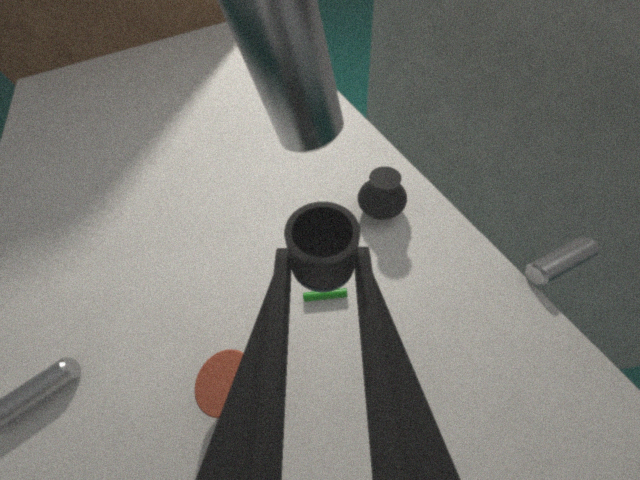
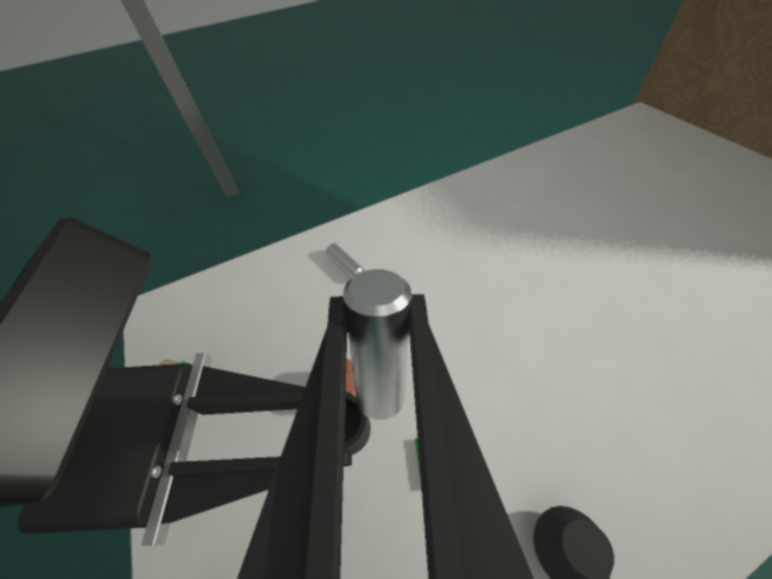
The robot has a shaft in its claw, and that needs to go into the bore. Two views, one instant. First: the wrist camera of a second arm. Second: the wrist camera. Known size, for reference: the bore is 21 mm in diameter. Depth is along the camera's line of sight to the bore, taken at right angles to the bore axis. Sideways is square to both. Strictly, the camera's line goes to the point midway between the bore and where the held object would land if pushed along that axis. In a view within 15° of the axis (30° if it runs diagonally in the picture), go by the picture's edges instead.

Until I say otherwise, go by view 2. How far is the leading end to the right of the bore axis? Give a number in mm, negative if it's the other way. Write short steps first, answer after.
Leading end at (380, 399), bore at (339, 419)
Gap along the axis ≈ 21.6 mm
Pushed straight in, it lands at (384, 411)
Its miss has a component of 43.4 px to the right
Scale that way ≈ 2.15 px/mm
Offset = 43.4 / 2.15 = 20.2 mm
Answer: 20.2
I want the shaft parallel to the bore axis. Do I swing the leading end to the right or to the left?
right
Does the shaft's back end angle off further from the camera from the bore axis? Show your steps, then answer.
Leading end at (380, 399)
50 mm back along its center line: (378, 318)
If it were straight, that would be at (368, 352)
The difference has a component of 27.4 px further from the camera
At about 2.88 px/mm, that's 27.4 / 2.88 = 9.5 mm
Its back end leans asin(9.5 / 50) = 11° that way, so its leading end points nearer to the camera
Answer: yes
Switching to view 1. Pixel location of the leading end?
(312, 136)
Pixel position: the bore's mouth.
(322, 230)
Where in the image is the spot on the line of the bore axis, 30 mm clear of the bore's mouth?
(320, 161)
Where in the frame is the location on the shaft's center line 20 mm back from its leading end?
(291, 69)
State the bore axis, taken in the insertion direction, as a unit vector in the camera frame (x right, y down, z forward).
[0.02, 0.54, 0.84]
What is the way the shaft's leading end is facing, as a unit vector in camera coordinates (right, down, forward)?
[0.26, 0.58, 0.77]
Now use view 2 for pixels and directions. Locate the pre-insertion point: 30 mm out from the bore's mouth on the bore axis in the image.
(326, 402)
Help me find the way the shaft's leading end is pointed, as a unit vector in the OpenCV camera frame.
[0.01, 0.74, 0.67]
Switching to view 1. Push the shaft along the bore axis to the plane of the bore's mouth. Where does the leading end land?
(315, 184)
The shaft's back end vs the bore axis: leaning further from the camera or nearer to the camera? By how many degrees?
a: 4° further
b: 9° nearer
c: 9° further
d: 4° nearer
a
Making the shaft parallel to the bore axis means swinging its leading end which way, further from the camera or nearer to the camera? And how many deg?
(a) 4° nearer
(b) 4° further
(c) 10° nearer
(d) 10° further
b
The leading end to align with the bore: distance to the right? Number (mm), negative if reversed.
2.0
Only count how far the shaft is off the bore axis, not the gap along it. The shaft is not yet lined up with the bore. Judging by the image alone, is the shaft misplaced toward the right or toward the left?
Toward the left
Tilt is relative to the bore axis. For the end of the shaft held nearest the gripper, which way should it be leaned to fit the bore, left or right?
right
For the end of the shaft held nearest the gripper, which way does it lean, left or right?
left
